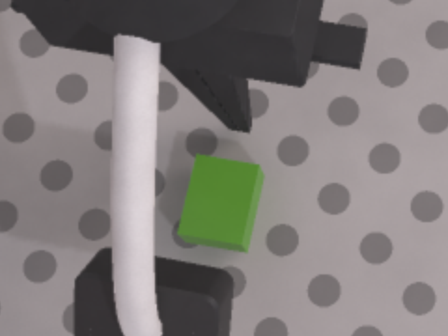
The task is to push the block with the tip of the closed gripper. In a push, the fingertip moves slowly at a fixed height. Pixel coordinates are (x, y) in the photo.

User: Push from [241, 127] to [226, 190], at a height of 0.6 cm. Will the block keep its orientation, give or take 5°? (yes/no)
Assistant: yes
